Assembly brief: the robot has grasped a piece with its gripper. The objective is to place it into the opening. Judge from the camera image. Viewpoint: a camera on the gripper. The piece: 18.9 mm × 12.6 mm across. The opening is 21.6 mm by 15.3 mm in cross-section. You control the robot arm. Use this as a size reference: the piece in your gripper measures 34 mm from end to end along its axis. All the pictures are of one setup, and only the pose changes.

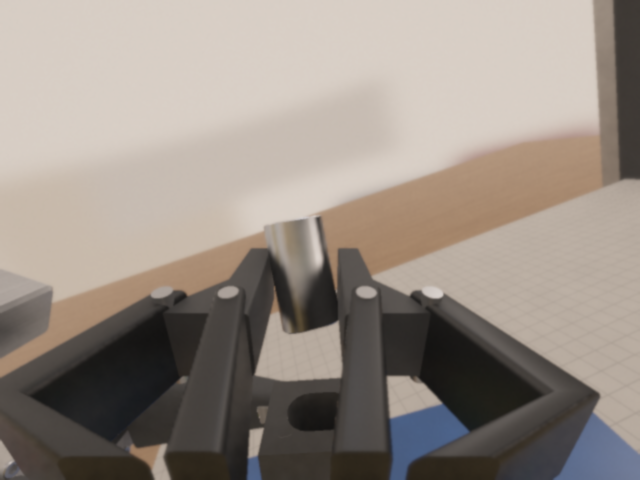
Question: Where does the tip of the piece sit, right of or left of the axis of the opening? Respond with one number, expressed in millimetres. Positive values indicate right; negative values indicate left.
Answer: 0.3

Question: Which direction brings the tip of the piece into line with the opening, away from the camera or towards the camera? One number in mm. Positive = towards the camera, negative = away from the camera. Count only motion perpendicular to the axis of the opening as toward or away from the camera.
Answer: 3.9

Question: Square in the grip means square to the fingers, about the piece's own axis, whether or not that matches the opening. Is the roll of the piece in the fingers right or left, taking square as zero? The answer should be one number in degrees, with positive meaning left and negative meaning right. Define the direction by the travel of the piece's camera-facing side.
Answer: -14

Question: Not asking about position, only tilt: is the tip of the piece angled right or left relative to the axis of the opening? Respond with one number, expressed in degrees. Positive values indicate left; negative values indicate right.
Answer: -5

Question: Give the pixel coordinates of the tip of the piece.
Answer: (312, 324)

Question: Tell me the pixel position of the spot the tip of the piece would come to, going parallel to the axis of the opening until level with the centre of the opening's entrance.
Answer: (319, 400)

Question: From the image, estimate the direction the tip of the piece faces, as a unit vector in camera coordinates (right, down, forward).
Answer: [0.18, 0.98, 0.00]

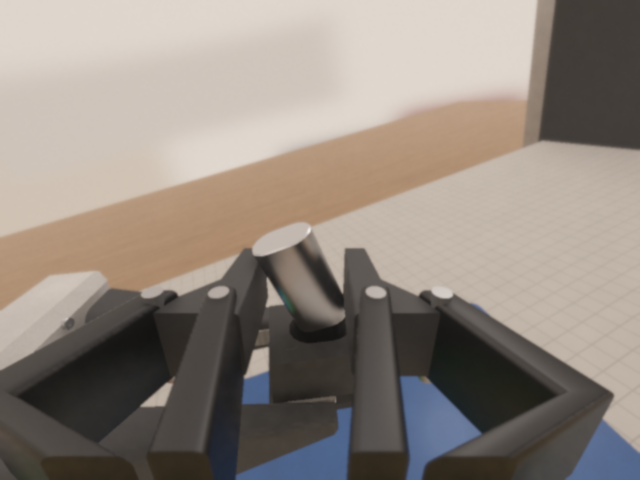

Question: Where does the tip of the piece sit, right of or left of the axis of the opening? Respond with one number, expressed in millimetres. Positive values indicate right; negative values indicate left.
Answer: 1.1

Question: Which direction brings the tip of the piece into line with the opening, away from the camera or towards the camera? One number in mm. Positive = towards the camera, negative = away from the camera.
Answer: 0.1

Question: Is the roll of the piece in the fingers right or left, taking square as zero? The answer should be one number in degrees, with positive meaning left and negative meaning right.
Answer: -1

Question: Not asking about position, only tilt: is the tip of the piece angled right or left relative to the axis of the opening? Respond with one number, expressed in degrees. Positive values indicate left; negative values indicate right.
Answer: -22

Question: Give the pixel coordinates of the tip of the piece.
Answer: (322, 315)

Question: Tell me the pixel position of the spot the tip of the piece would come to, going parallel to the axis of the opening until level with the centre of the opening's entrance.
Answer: (322, 325)

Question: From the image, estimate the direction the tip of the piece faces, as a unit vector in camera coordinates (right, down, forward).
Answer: [0.37, 0.81, 0.46]

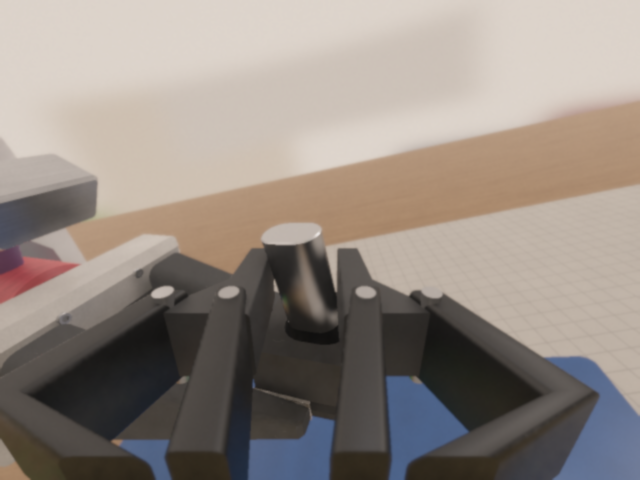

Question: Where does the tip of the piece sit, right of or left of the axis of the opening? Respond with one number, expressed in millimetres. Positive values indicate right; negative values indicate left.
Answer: -0.4

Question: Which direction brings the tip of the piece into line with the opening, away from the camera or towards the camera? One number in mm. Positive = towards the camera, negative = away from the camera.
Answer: 2.0

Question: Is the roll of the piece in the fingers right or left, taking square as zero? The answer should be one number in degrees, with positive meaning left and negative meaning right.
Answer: 22

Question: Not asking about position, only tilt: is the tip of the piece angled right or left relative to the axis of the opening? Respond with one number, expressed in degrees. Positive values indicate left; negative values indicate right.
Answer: -12

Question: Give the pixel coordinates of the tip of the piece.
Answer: (314, 318)

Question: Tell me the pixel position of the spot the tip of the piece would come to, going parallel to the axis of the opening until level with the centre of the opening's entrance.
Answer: (314, 322)

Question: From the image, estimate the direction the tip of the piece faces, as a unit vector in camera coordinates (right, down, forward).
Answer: [0.20, 0.88, 0.43]

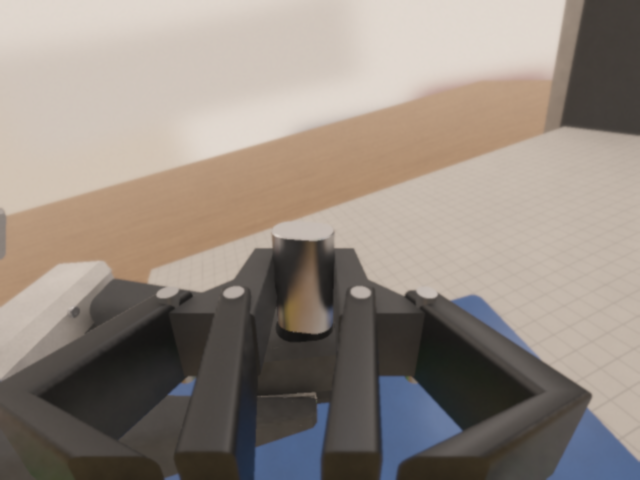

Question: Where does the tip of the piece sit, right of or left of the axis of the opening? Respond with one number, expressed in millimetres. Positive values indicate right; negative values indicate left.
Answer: 0.1

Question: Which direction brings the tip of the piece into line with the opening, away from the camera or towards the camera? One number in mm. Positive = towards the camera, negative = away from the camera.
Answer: -5.1

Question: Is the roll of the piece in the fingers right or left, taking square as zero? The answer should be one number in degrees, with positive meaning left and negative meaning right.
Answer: 9

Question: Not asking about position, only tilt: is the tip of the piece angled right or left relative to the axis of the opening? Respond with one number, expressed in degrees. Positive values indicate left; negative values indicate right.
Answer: 0

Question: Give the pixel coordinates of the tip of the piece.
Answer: (305, 320)

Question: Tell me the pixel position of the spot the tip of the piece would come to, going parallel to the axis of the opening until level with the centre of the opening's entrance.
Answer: (305, 336)

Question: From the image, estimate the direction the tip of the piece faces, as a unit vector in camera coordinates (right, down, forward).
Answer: [0.00, 0.92, 0.39]

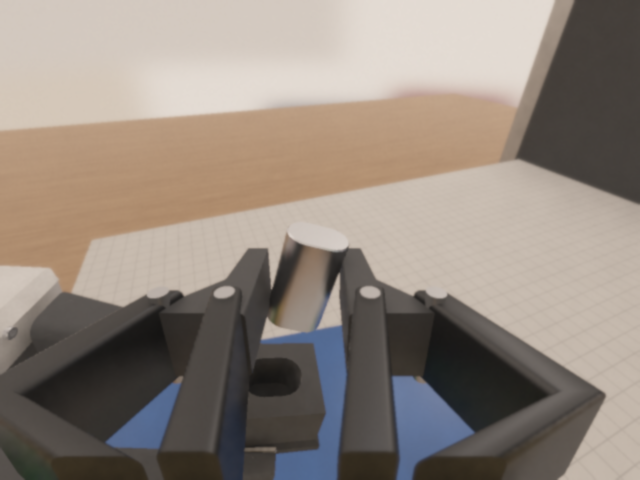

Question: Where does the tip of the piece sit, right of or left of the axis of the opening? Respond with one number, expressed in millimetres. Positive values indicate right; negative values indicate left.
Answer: 2.5

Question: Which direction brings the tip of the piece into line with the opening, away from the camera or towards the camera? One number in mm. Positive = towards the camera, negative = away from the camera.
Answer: 6.2

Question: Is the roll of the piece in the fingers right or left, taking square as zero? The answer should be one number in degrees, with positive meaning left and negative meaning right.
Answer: 1

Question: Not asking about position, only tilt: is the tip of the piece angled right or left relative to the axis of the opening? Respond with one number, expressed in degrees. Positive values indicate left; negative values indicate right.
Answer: 4

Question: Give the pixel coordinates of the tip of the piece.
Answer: (293, 316)

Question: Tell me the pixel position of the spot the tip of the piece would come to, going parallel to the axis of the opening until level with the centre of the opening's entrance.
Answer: (283, 362)

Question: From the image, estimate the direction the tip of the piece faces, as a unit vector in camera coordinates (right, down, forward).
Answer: [-0.27, 0.84, 0.47]

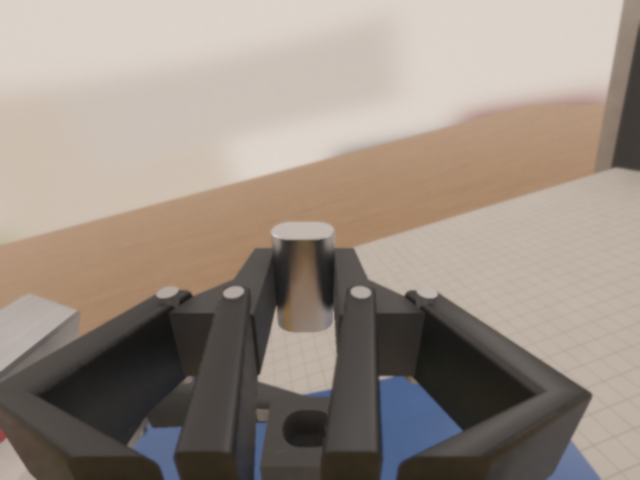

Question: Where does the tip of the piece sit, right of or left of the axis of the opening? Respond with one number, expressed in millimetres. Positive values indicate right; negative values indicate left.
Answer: 0.0

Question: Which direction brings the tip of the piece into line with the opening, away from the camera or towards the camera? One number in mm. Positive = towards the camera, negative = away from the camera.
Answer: 0.0

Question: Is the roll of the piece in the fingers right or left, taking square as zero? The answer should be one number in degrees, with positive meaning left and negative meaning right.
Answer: 0

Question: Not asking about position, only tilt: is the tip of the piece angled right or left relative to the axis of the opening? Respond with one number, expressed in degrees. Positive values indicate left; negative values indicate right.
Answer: 0

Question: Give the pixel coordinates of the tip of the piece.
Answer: (305, 320)

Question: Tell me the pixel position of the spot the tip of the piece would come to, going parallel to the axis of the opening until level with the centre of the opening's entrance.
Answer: (308, 427)

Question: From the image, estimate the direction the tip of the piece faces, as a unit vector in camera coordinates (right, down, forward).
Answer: [0.00, 0.92, 0.39]

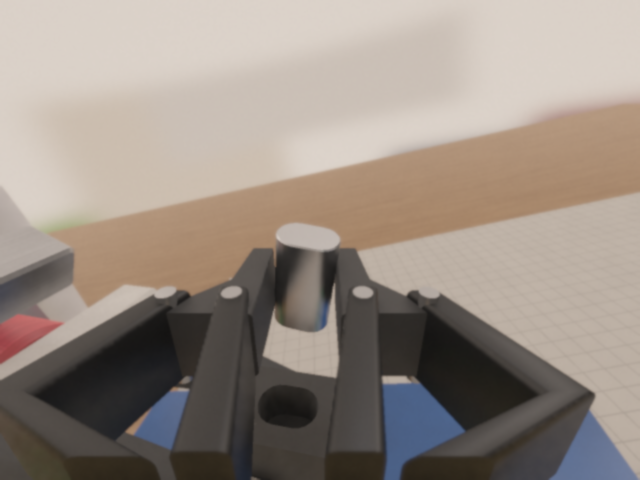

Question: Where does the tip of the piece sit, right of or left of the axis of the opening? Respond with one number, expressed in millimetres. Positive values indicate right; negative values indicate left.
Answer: 6.1

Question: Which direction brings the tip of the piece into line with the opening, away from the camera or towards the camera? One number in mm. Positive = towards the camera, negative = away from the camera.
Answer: 10.7

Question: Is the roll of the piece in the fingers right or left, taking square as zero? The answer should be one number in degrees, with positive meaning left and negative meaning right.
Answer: 11

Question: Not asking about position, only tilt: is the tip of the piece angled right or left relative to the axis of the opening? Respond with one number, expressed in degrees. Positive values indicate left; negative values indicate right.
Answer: 5

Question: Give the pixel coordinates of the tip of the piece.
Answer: (301, 316)

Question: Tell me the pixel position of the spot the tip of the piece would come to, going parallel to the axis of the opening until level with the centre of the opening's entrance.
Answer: (303, 377)

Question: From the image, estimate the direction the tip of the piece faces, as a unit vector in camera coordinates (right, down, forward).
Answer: [-0.10, 0.85, 0.52]

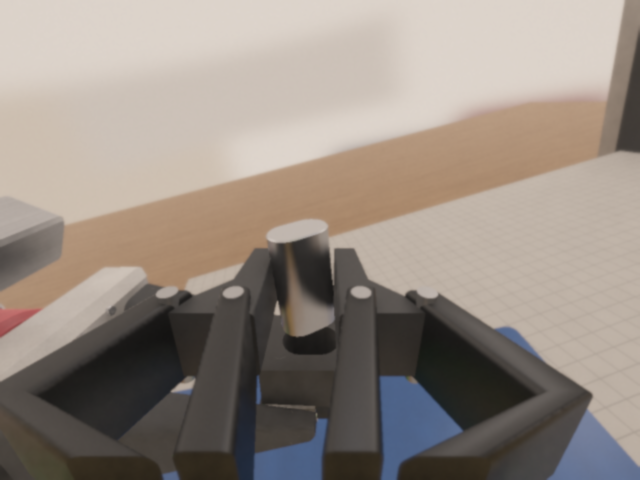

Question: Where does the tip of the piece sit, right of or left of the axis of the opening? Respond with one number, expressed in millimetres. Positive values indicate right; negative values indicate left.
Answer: -0.3

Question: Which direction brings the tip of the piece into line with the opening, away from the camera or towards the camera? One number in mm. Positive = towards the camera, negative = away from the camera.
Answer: -7.1

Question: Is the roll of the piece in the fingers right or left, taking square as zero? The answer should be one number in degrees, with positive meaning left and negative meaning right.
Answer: -28

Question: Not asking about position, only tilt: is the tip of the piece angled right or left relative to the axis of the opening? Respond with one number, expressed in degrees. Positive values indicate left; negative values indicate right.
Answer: -5

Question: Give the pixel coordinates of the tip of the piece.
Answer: (309, 320)

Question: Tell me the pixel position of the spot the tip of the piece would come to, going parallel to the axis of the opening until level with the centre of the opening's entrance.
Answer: (310, 353)

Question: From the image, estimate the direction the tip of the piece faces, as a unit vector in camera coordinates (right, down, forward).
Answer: [0.09, 0.92, 0.38]
